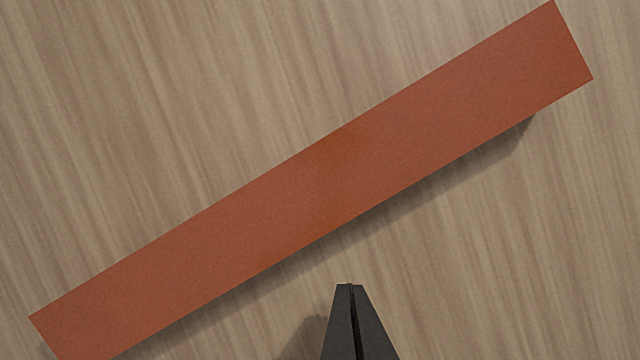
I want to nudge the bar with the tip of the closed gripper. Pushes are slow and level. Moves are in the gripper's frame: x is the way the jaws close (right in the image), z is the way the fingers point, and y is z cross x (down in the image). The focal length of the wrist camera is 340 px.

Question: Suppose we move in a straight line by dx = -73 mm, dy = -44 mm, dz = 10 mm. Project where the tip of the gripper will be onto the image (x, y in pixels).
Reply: (175, 185)

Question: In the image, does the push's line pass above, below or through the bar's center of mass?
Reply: Below it

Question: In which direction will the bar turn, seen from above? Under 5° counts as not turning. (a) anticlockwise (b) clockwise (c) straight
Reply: b
